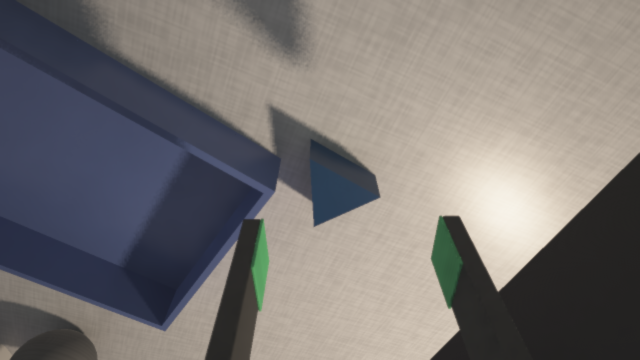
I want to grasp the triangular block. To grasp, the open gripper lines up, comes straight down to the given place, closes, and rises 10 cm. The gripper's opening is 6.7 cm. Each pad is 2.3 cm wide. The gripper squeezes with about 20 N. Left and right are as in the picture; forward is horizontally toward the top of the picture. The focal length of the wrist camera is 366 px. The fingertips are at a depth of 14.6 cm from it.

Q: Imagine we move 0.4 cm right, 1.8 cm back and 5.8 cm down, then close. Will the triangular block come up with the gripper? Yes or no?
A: Yes

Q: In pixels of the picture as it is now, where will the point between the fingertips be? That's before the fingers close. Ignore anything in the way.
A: (349, 192)
